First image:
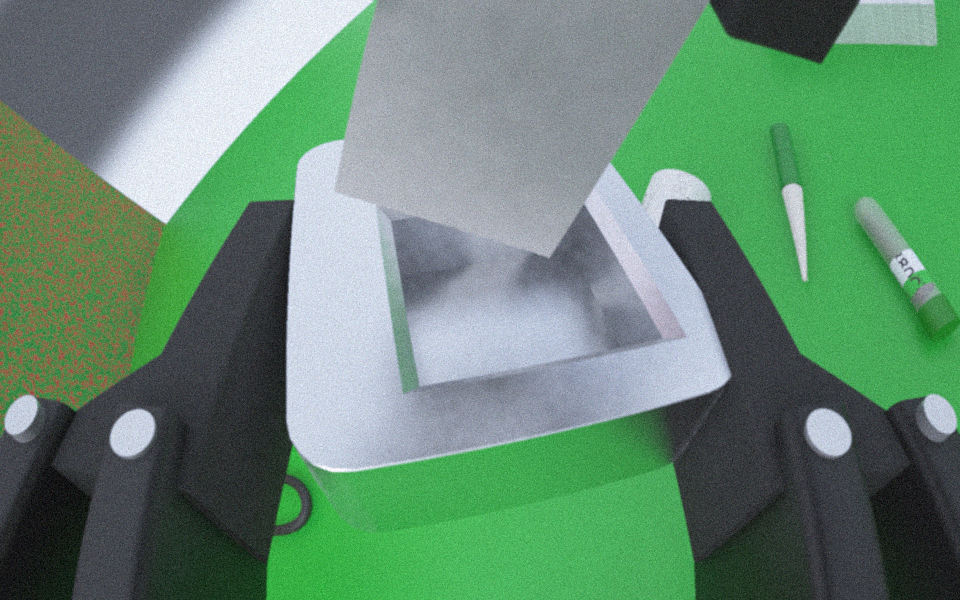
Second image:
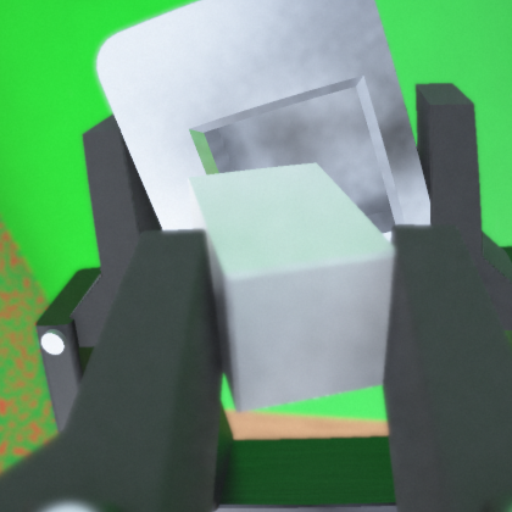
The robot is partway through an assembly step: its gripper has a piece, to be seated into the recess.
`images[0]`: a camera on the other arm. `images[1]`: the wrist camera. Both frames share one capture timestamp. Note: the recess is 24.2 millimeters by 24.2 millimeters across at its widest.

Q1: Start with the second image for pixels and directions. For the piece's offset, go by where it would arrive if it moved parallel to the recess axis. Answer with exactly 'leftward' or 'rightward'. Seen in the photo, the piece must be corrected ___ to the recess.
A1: rightward
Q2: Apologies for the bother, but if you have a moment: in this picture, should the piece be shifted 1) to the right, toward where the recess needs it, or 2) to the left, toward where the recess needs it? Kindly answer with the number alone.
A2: 1
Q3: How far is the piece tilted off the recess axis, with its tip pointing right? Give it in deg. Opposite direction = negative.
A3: -19.2
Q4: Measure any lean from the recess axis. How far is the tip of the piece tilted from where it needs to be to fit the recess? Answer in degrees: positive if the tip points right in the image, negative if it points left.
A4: -19.2°
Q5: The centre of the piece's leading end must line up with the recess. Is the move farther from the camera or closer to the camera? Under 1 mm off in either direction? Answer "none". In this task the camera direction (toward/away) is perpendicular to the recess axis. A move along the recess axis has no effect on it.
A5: Closer
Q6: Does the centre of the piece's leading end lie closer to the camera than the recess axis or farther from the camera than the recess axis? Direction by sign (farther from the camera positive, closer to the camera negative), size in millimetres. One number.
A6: 3.1
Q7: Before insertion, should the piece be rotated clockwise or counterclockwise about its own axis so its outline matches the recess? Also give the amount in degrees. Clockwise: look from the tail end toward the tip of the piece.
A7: 17.0 degrees counterclockwise
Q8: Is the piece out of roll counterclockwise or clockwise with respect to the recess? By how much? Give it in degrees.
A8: 17.0 degrees clockwise
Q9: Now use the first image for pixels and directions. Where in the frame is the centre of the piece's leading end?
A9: (455, 164)
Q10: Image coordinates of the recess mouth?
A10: (515, 262)
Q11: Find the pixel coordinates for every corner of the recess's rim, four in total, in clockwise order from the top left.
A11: (389, 210), (580, 185), (667, 328), (418, 376)
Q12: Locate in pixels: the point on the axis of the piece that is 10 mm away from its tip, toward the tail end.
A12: (494, 66)
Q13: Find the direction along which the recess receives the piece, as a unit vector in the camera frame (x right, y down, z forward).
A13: [0.00, 0.68, 0.73]
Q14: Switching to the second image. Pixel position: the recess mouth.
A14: (302, 184)
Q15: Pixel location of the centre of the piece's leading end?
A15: (255, 226)
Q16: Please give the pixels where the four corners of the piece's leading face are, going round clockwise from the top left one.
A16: (191, 179), (311, 165), (311, 269), (201, 286)
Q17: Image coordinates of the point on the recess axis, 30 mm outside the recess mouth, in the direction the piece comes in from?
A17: (287, 270)
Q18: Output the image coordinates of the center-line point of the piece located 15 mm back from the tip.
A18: (282, 278)
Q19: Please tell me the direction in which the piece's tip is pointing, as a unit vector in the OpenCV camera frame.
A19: [-0.27, -0.56, 0.78]
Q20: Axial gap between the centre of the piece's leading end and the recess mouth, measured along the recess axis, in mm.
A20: 13.0 mm
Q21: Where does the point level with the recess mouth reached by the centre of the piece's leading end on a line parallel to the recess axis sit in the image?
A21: (264, 194)
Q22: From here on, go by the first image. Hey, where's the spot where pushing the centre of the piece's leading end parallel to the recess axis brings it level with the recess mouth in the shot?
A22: (459, 271)
